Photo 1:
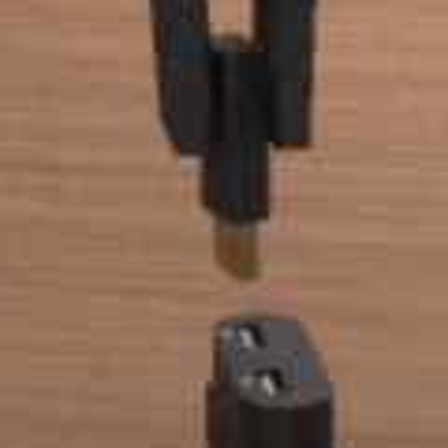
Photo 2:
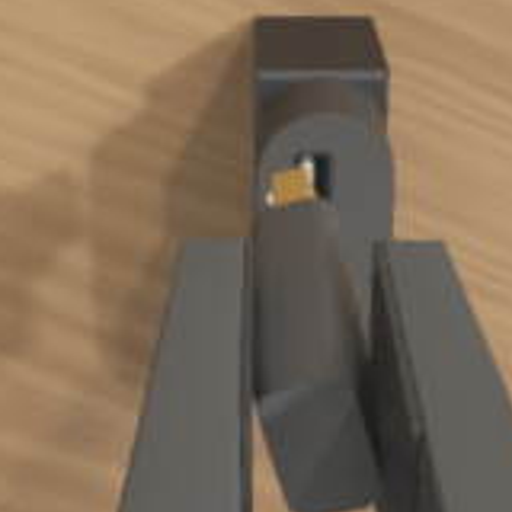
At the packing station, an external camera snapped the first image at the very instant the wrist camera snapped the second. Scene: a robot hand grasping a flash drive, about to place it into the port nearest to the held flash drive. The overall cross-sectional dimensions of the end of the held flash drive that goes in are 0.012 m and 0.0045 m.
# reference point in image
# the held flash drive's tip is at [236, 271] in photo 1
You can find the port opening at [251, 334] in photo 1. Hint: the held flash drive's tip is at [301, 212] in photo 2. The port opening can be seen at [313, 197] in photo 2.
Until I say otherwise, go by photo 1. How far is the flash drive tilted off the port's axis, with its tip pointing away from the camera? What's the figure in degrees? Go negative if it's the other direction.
0
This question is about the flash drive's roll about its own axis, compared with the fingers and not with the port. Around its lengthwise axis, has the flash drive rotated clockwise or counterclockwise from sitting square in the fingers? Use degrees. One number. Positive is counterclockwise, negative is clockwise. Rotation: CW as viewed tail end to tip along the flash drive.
16
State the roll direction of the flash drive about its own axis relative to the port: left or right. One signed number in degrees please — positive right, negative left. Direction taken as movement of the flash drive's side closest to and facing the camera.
16
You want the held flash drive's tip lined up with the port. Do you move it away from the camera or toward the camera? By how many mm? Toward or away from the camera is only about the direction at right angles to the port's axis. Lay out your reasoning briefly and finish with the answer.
Photo 1: tip at [236, 271], port at [251, 334]
Photo 2: tip at [301, 212], port at [313, 197]
Let g be the gap along the axis, d the offset away from photo 1's camera, and s the offset to the right in photo 1
s ≈ -2.7 mm
In photo 1 it looks 12.4 mm out along the axis: 0.93 g + 0.35 d = 12.4
In photo 2 it looks 1.7 mm out along the axis: 0.44 g - 0.87 d + 0.23 s = 1.7
Solving: g = 12.0 mm, d = 3.4 mm
=> Toward, 3.4 mm
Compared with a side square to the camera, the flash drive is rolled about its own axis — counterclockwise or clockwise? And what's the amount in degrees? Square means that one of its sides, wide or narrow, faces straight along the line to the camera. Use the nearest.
Unclear from this view: probably between 3° counterclockwise and 32° counterclockwise. A closer look or another angle would help.
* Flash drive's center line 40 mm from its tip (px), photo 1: [232, 71]
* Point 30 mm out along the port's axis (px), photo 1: [248, 188]
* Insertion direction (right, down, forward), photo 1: [0.01, 0.86, 0.51]
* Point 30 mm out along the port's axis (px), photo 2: [326, 318]
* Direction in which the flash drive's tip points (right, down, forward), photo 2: [0.00, -0.33, 0.94]
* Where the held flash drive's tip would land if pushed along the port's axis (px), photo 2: [297, 171]
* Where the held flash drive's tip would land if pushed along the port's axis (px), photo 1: [238, 328]
